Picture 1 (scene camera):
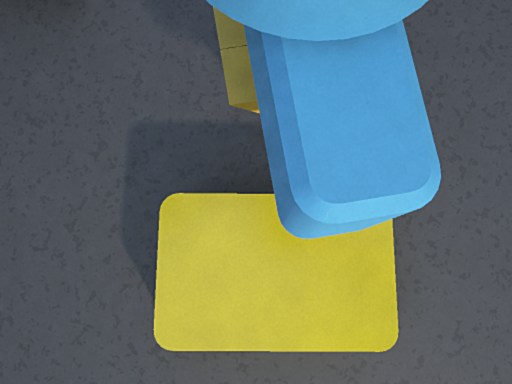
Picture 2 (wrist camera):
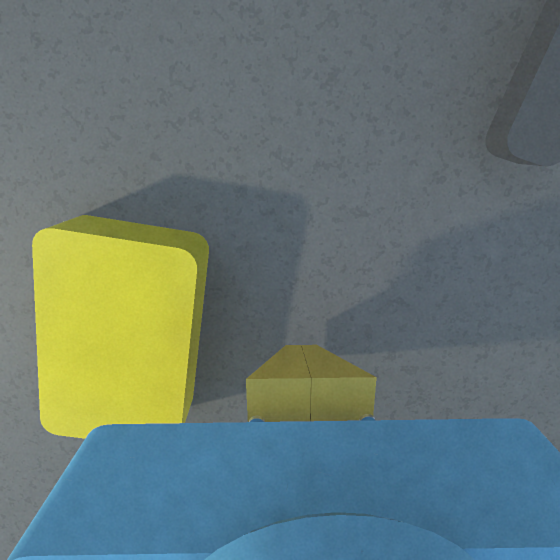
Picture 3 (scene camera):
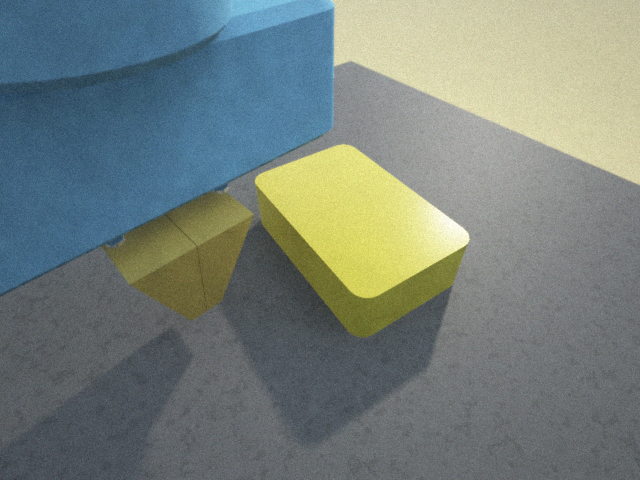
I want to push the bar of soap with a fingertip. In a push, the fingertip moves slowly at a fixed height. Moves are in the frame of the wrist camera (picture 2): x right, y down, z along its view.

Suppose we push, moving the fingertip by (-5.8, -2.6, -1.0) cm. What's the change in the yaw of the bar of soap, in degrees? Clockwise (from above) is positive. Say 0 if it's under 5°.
-15

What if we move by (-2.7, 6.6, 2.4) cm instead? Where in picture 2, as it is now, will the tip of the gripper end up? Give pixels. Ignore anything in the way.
(244, 480)
